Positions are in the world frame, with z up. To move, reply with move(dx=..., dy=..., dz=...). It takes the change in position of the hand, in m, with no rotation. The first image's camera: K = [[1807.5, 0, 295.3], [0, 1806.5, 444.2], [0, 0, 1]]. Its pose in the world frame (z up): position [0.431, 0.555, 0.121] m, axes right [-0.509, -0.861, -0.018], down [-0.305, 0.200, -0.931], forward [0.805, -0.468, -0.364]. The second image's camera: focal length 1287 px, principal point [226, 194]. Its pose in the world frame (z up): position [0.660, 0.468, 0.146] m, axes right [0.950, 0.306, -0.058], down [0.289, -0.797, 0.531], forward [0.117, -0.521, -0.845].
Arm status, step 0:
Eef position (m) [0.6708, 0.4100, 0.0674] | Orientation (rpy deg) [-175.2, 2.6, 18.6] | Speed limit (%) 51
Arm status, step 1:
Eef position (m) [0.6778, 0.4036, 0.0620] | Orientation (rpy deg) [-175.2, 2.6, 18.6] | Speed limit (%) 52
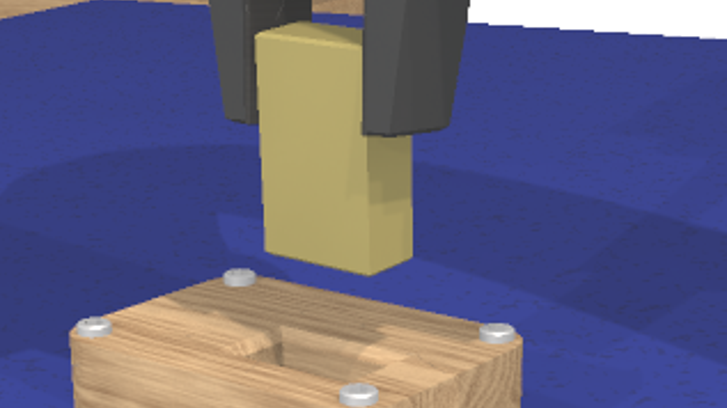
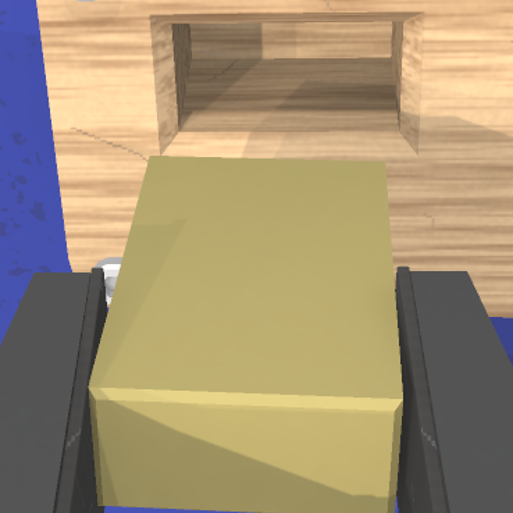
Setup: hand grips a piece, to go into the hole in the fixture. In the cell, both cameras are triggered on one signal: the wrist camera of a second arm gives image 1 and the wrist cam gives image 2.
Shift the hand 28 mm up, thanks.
move(dx=0.0000, dy=0.0000, dz=0.0280)
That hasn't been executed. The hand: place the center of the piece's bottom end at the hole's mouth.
move(dx=0.0000, dy=0.0053, dz=-0.0158)
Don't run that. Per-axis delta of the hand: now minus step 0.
[0.0070, -0.0064, -0.0054]
